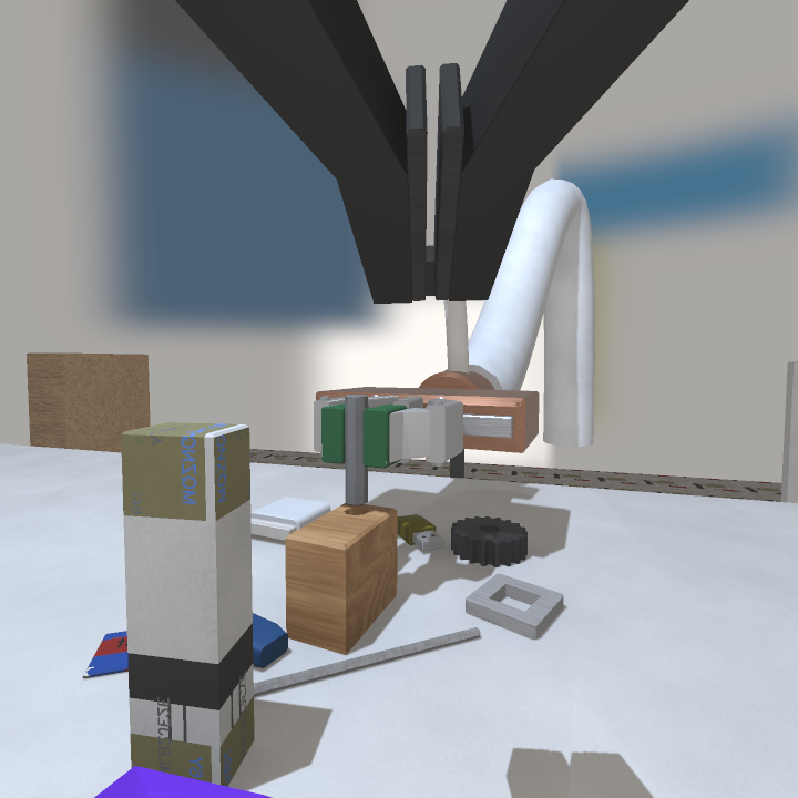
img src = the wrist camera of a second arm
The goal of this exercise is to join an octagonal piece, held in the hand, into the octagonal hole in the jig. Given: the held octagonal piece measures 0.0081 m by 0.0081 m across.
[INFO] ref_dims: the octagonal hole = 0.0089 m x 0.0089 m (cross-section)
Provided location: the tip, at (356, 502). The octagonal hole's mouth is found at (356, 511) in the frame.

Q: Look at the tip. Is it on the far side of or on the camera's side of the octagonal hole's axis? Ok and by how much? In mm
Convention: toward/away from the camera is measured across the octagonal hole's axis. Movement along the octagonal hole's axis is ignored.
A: 0.0 mm
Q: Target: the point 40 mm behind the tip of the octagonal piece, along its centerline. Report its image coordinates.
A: (356, 399)
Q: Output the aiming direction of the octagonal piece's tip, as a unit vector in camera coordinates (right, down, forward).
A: [0.00, 1.00, 0.05]
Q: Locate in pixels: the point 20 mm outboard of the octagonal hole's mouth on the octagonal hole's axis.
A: (356, 459)
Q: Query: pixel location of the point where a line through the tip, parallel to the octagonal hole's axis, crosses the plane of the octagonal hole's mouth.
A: (356, 511)
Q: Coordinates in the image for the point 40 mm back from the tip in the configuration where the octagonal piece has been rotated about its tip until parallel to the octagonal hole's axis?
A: (356, 399)
